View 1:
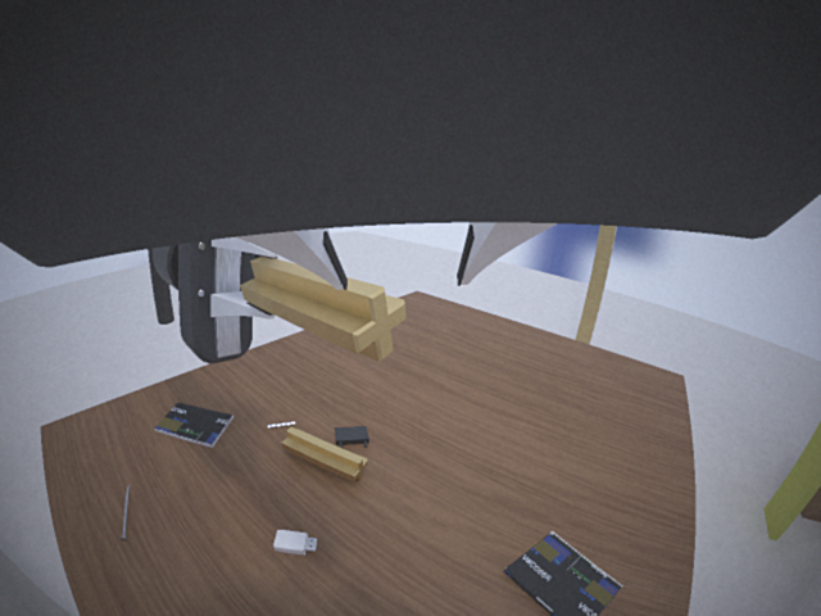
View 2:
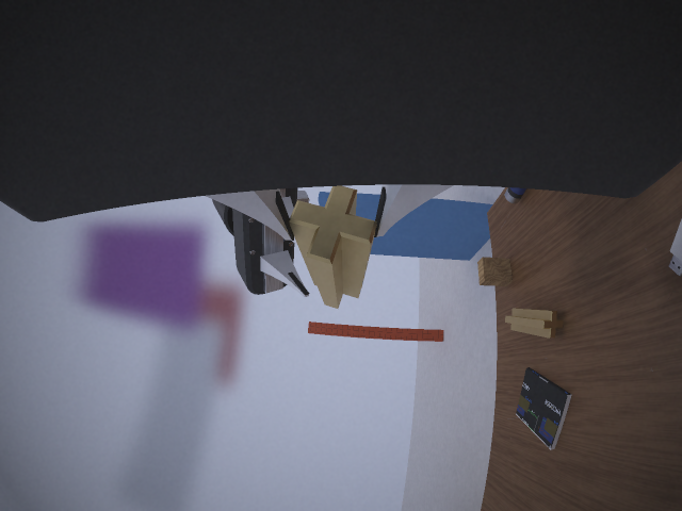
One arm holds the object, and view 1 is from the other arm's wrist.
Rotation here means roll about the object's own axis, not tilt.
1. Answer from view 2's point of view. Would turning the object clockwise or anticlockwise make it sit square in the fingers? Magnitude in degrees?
Anticlockwise, 19°
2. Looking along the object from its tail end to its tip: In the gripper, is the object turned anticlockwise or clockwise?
Clockwise
